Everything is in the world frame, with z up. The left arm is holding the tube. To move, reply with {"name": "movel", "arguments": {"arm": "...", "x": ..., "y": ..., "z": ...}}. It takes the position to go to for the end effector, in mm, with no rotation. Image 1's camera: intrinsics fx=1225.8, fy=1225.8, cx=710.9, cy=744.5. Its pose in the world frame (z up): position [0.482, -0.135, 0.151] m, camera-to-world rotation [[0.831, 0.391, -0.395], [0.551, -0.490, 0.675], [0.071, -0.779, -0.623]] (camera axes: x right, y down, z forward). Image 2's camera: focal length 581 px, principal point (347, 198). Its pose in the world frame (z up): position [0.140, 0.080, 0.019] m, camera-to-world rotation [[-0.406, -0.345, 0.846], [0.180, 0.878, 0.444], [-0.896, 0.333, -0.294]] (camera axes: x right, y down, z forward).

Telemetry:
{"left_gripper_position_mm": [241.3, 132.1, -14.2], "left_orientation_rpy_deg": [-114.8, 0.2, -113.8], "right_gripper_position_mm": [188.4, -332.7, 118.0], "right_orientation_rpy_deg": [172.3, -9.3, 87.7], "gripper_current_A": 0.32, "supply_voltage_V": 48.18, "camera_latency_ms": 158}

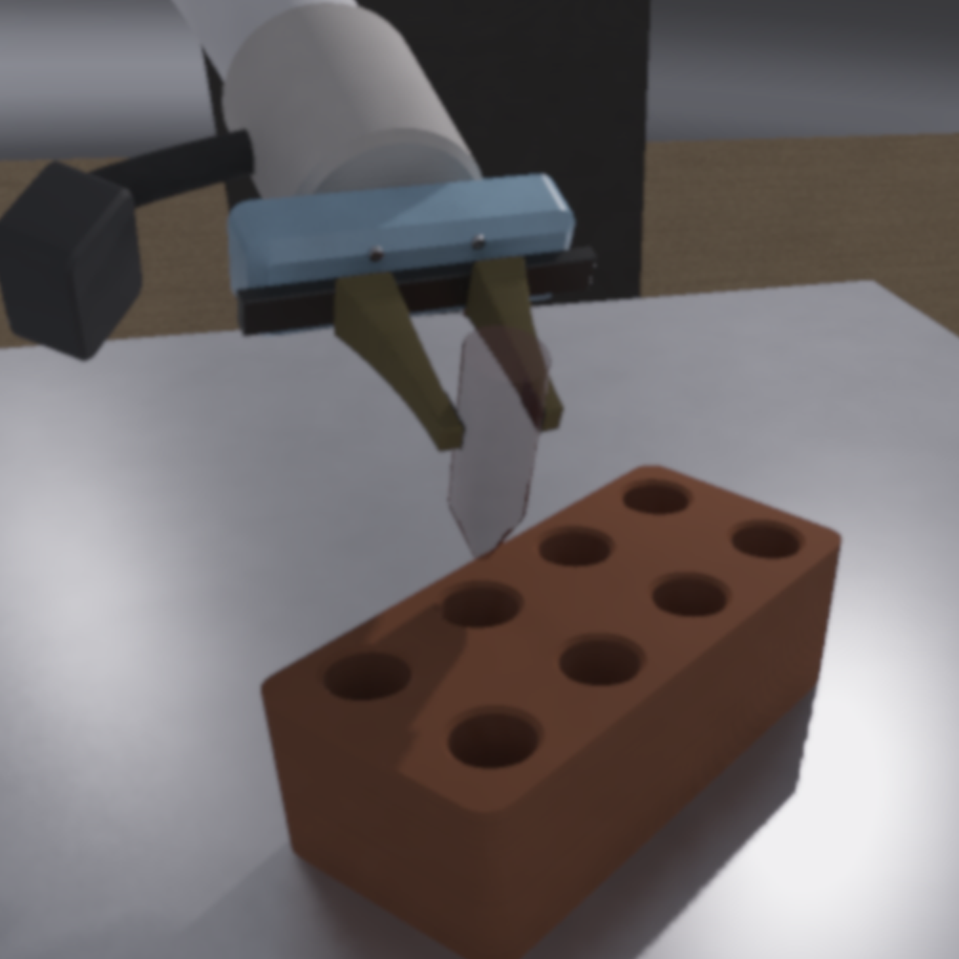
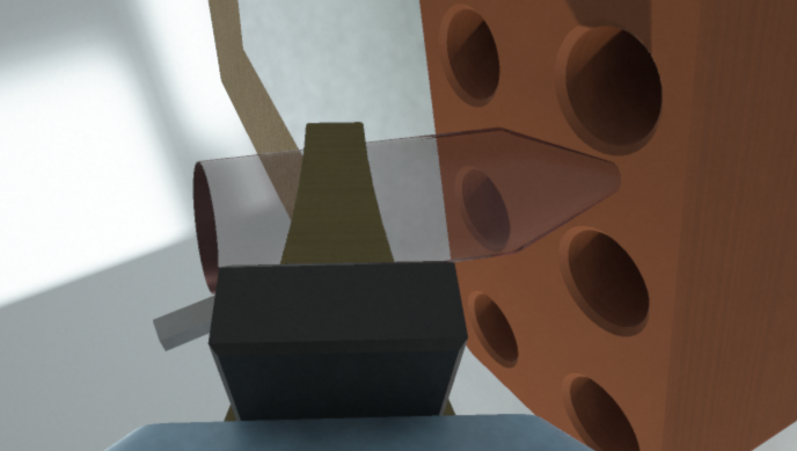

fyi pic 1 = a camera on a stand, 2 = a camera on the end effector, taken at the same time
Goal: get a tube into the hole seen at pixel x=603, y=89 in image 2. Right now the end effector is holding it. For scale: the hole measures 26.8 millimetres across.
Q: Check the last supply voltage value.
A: 48.18 V
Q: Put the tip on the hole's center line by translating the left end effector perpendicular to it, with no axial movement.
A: {"name": "movel", "arguments": {"arm": "left", "x": 252.8, "y": 117.9, "z": -14.2}}
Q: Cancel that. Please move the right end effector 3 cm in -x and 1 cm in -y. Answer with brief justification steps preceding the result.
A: Now at [188.4, -332.7, 118.0]
Move by [-30.0, -10.0, 0.0]
x: 188.4 - 30.0 = 158.4
y: -332.7 - 10.0 = -342.7
z: 118.0 + 0.0 = 118.0
Answer: {"name": "movel", "arguments": {"arm": "right", "x": 158.4, "y": -342.7, "z": 118.0}}
